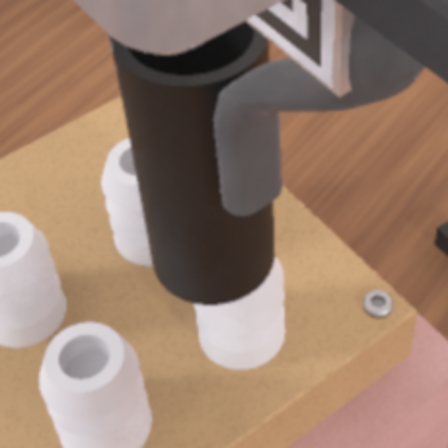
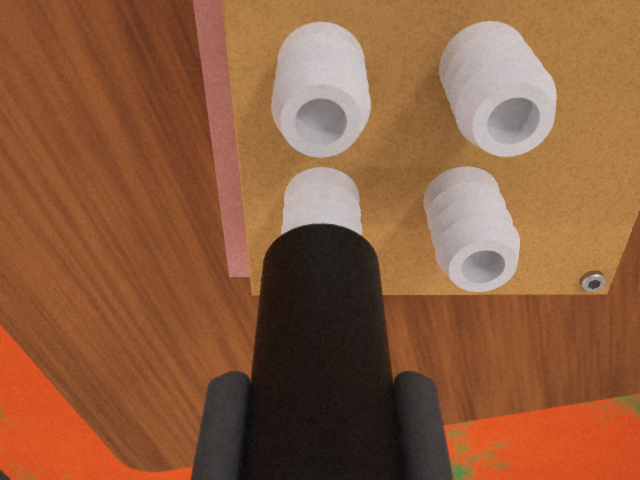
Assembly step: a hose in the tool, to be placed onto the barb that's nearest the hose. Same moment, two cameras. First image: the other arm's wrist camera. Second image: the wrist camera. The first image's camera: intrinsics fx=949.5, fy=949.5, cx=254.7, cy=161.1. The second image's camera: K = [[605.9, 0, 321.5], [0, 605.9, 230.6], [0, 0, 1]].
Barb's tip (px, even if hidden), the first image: (235, 260)
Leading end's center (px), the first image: (213, 255)
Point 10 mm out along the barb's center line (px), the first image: (233, 224)
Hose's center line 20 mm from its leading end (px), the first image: (205, 175)
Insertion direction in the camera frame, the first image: [0.03, 0.67, 0.74]
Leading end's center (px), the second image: (320, 268)
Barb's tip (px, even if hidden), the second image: (321, 267)
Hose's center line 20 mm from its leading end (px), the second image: (321, 354)
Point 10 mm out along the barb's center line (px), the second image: (321, 304)
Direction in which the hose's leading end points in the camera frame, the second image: [-0.01, -0.62, 0.79]
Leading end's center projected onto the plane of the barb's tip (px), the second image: (320, 249)
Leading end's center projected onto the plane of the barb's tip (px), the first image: (215, 273)
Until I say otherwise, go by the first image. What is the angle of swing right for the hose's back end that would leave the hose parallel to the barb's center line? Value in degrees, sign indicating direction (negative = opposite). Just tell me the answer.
0
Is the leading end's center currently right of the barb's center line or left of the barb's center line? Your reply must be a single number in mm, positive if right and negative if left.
-4
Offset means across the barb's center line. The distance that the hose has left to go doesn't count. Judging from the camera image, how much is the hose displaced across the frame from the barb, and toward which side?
4 mm toward the left
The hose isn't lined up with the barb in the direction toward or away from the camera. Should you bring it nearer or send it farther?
Farther
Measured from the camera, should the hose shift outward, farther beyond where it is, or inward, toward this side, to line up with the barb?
Outward
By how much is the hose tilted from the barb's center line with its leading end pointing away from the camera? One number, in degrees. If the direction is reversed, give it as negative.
0
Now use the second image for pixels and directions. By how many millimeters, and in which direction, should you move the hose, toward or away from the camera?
4 mm away from the camera
